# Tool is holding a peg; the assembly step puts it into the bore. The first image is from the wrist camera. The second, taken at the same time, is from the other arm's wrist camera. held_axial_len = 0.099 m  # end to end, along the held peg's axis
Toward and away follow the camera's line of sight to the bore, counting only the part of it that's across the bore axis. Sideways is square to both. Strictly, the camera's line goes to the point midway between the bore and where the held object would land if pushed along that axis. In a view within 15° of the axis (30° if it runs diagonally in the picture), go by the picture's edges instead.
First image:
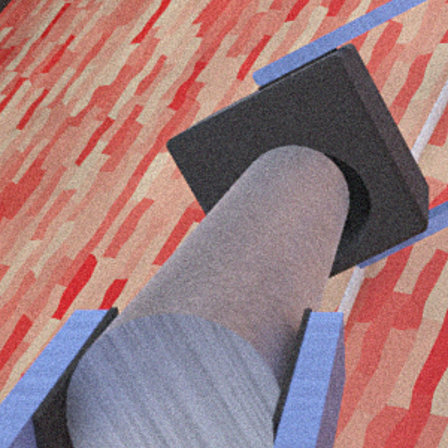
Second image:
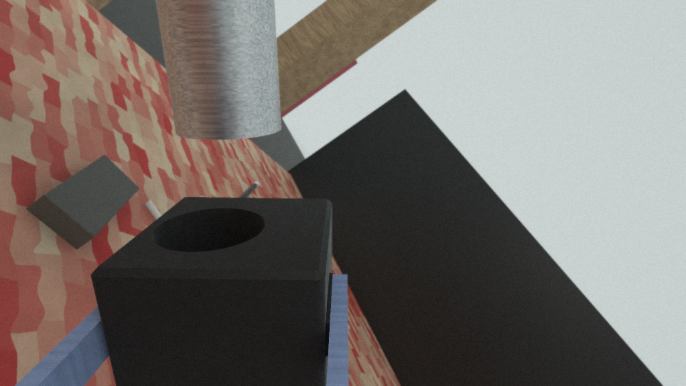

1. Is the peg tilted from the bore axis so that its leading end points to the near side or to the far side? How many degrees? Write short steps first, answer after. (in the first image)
Leading end at (294, 199)
50 mm back along its center line: (253, 273)
If it were straight, that would be at (246, 273)
The difference has a component of 3.9 px to the near side
At about 5.32 px/mm, that's 3.9 / 5.32 = 0.7 mm
Its back end leans asin(0.7 / 50) = 1° that way, so its leading end points to the far side
Answer: 1° to the far side
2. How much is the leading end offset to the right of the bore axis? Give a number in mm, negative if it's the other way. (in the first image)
-5.5
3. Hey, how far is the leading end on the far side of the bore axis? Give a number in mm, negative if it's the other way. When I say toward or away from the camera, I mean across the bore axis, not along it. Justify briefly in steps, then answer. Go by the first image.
The first image: leading end at (294, 199), bore at (314, 208)
The second image: leading end at (230, 129), bore at (210, 227)
Let g be the gap along the axis, d the offset away from the first image's camera, and s the offset to the right in the first image
s ≈ -5.5 mm
In the first image it looks 0.2 mm out along the axis: 0.31 g + 0.95 d + 0.04 s = 0.2
In the second image it looks 24.2 mm out along the axis: 0.92 g + 0.38 d - 0.07 s = 24.2
Solving: g = 29.7 mm, d = -9.3 mm
Answer: -9.3
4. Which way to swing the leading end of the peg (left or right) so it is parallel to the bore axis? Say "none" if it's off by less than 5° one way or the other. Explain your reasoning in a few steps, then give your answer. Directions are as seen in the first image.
Leading end at (294, 199)
50 mm back along its center line: (253, 273)
If it were straight, that would be at (246, 273)
The difference has a component of 6.3 px right
At about 5.66 px/mm, that's 6.3 / 5.66 = 1.1 mm
Its back end leans asin(1.1 / 50) = 1° that way, so its leading end points left
Answer: none
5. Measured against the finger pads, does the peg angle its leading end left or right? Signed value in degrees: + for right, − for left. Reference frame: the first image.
-2
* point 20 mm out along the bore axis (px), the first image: (302, 230)
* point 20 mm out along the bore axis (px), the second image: (203, 160)
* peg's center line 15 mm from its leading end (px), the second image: (224, 68)
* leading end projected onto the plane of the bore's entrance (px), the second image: (238, 234)
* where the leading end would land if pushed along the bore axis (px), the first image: (312, 170)
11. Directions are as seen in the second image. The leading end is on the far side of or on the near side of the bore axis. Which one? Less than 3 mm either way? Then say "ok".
near side
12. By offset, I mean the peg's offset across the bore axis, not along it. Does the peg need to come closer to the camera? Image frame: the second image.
No.
